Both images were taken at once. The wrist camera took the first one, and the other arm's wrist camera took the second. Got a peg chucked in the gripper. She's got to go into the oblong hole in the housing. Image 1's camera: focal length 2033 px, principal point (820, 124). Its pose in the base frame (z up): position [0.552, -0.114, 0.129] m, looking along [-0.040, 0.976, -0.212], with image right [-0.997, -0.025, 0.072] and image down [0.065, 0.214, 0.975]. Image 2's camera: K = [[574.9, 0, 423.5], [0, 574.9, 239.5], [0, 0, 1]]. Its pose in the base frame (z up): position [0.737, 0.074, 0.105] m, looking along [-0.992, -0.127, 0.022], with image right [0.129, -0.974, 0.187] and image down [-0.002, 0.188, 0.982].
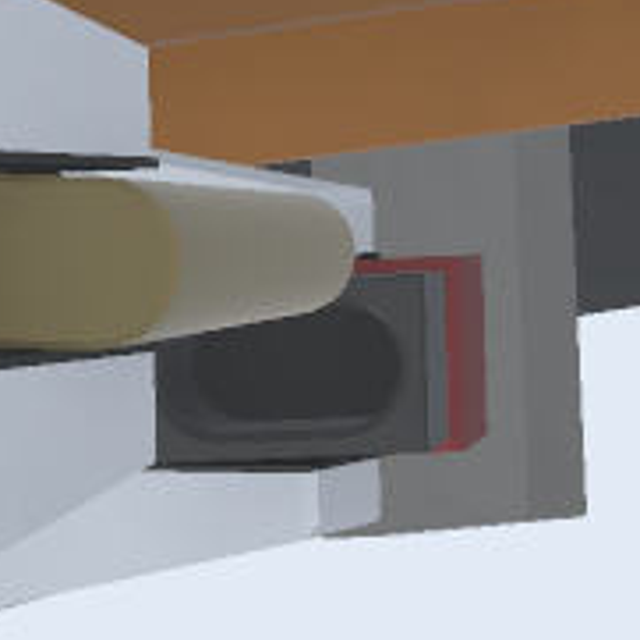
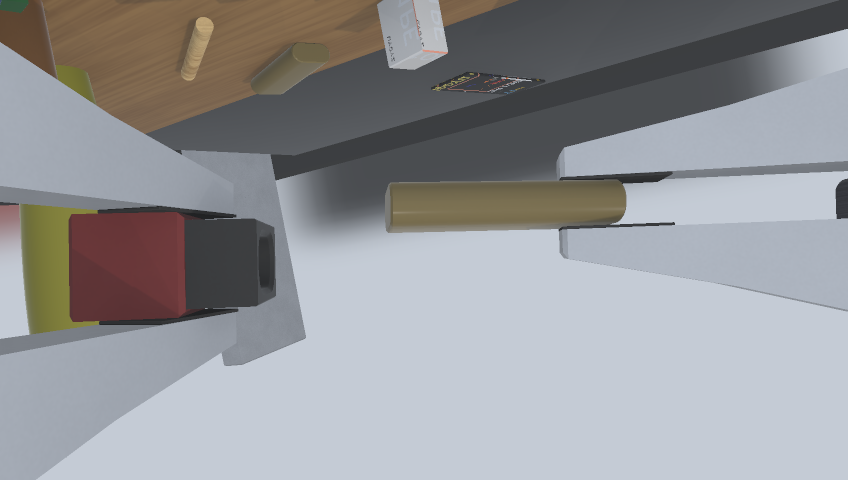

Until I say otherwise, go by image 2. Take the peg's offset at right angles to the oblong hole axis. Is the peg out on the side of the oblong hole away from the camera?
Yes
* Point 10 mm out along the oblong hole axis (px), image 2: (311, 260)

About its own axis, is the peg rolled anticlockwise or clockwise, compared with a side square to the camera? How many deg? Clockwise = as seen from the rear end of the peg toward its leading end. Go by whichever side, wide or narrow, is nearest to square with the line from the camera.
Clockwise, 9 degrees
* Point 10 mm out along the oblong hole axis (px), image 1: (254, 375)
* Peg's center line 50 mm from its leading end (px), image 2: (584, 205)
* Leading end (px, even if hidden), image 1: (229, 251)
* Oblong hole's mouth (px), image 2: (267, 262)

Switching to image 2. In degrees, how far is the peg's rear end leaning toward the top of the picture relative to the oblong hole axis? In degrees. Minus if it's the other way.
0

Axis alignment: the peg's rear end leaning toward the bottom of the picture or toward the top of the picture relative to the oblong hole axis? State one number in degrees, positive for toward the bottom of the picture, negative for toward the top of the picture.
0
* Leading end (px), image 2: (387, 208)
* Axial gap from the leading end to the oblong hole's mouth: 28 mm
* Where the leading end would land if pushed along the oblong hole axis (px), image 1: (300, 248)

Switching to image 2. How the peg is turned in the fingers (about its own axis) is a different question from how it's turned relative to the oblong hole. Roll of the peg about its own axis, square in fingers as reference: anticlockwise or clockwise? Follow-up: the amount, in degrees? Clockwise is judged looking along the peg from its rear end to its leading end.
Clockwise, 4 degrees
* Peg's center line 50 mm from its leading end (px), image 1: (28, 259)

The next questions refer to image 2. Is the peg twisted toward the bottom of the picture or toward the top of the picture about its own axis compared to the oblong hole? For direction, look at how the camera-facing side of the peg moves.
Up
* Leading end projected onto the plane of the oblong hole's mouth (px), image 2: (267, 211)
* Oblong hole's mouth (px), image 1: (278, 368)
